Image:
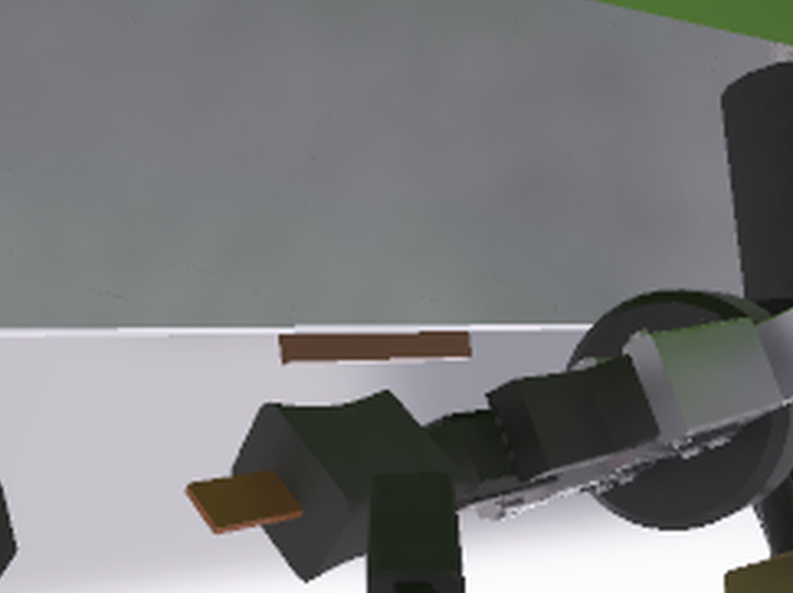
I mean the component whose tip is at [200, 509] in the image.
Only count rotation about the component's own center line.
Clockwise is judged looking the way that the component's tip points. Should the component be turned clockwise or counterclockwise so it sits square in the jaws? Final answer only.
Counterclockwise
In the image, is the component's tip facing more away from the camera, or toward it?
Toward
